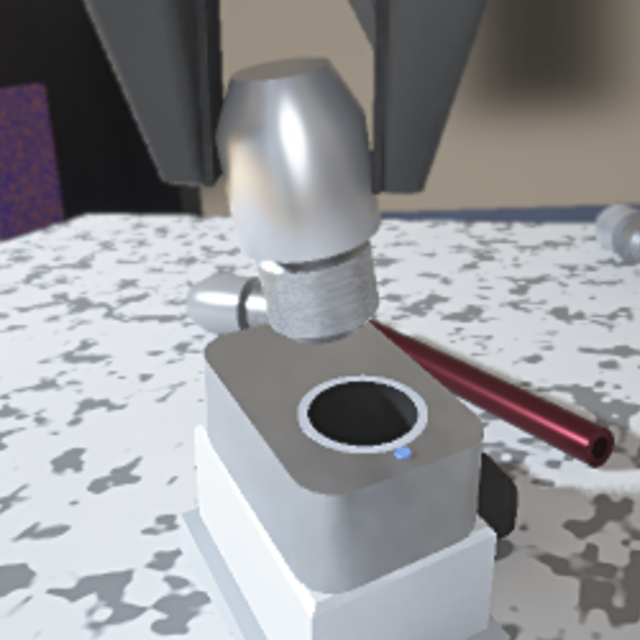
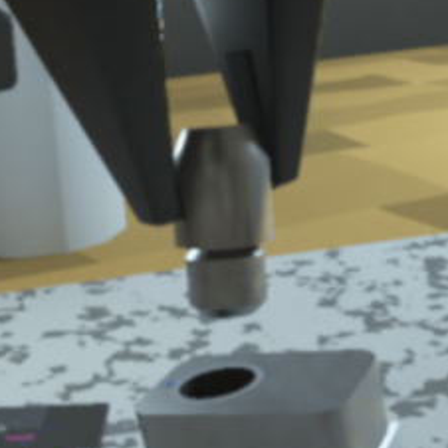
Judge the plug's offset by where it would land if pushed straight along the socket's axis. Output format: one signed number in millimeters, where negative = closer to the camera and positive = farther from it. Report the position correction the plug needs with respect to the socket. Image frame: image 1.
-1.6
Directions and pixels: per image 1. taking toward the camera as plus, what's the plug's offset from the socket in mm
-1.6 mm
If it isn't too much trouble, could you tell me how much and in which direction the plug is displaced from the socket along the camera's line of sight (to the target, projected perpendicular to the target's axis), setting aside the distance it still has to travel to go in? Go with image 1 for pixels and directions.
1.6 mm away from the camera
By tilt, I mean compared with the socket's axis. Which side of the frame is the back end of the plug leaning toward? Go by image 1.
Left
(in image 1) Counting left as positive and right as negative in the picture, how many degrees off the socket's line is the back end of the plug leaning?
9°
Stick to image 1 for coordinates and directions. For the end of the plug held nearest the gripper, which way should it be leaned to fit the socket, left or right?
right
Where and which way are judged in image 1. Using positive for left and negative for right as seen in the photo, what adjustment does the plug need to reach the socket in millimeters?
-5.3 mm
